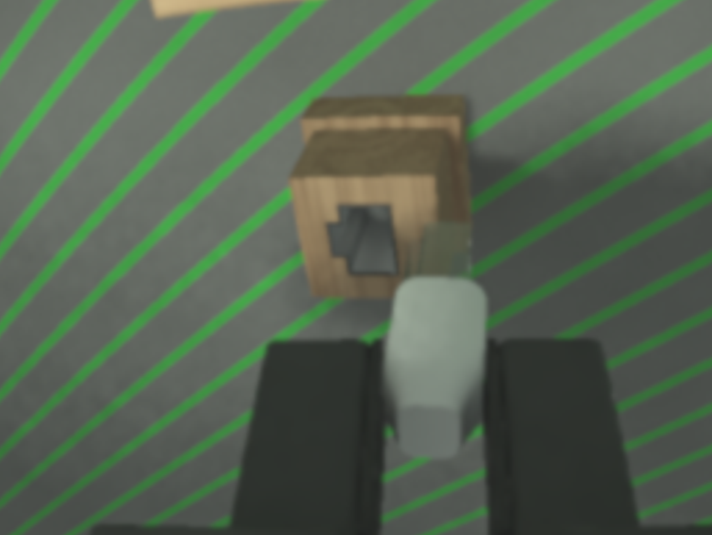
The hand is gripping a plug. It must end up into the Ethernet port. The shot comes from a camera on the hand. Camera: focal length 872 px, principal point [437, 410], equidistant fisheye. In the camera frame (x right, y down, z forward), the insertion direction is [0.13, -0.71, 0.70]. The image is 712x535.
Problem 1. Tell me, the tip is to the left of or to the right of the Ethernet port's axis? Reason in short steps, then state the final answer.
Tip at [448, 254], Ethernet port at [368, 240]
Gap along the axis ≈ 4.8 mm
Pushed straight in, it lands at [451, 236]
Its miss has a component of 79.1 px right
Scale that way ≈ 6.58 px/mm
Offset = 79.1 / 6.58 = 12.0 mm
So: Right
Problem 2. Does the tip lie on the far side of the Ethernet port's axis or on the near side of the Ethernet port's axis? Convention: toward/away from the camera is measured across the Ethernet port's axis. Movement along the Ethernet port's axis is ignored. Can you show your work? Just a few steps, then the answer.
Tip at [448, 254], Ethernet port at [368, 240]
Gap along the axis ≈ 4.8 mm
Pushed straight in, it lands at [451, 236]
Its miss has a component of 25.3 px to the near side
Scale that way ≈ 5.35 px/mm
Offset = 25.3 / 5.35 = 4.7 mm
So: Near side
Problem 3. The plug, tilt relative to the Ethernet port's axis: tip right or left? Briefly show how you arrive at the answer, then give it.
Tip at [448, 254]
30 mm back along its center line: [432, 397]
If it were straight, that would be at [419, 397]
The difference has a component of 12.9 px right
At about 8.28 px/mm, that's 12.9 / 8.28 = 1.6 mm
Its back end leans asin(1.6 / 30) = 3° that way, so its tip points left
So: Left
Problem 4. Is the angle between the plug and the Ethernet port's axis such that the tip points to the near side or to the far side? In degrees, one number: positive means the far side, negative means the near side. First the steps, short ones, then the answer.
Tip at [448, 254]
30 mm back along its center line: [432, 397]
If it were straight, that would be at [419, 397]
The difference has a component of 3.0 px to the near side
At about 5.87 px/mm, that's 3.0 / 5.87 = 0.5 mm
Its back end leans asin(0.5 / 30) = 1° that way, so its tip points to the far side
So: 1
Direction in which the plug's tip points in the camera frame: [0.07, -0.71, 0.70]
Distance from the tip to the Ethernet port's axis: 12.9 mm
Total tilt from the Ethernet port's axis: 3°
